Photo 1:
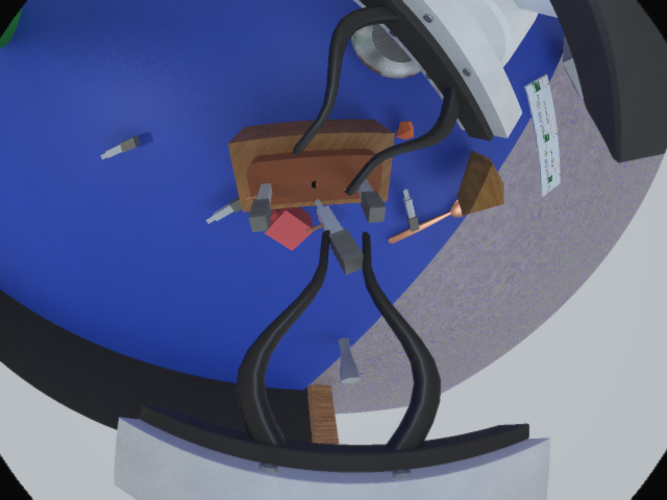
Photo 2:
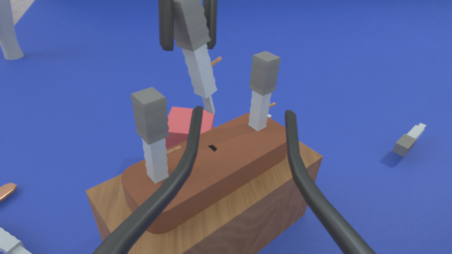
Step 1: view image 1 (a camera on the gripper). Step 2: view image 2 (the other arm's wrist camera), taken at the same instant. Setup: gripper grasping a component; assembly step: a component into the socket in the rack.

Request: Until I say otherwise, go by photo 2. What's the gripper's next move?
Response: Swing the component's rear end 12 degrees right and 6 degrees away from the camera, pivoting on its tip. Twist it 8 degrees clockwise, as seen from its rear end. Shift the component 1.3 mm right. Then push it straight in.
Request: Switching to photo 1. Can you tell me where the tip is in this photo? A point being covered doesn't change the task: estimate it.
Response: (317, 202)
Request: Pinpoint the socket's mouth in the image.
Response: (313, 184)
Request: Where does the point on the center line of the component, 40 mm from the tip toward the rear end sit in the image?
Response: (345, 250)
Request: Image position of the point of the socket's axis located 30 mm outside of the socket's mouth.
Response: (317, 210)
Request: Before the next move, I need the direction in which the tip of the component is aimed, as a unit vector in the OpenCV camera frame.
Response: [-0.35, -0.64, 0.68]
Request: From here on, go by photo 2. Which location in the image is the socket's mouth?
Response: (213, 147)
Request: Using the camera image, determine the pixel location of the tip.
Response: (211, 111)
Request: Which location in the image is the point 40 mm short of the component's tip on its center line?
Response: (187, 21)
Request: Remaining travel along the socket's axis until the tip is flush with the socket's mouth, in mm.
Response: 19.8 mm
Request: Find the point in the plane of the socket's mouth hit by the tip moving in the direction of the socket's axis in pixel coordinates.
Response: (210, 147)
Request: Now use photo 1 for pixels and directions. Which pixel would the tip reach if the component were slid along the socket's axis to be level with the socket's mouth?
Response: (315, 186)
